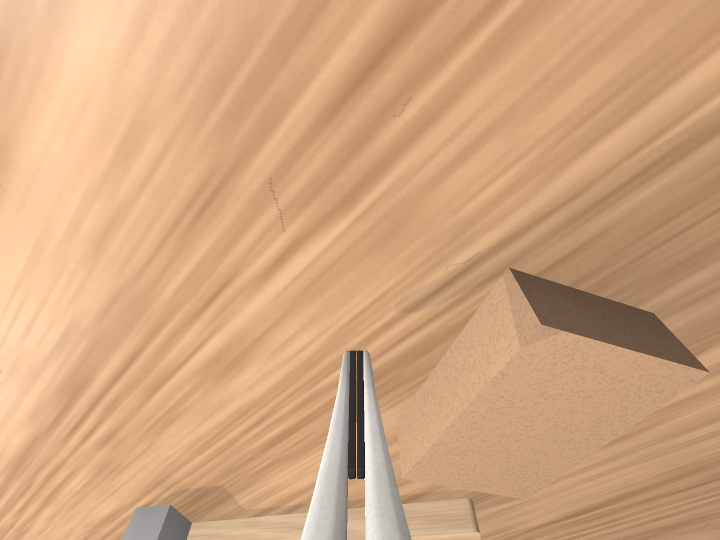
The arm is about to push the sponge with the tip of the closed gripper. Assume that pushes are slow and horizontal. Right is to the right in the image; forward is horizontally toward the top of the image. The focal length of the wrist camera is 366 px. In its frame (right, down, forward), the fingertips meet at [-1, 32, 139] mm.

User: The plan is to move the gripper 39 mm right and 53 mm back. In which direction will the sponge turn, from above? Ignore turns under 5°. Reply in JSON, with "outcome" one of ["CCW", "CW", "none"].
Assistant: {"outcome": "CCW"}

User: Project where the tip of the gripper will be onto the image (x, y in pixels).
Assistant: [441, 430]

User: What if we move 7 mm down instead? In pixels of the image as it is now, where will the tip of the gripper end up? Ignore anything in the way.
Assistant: [356, 341]
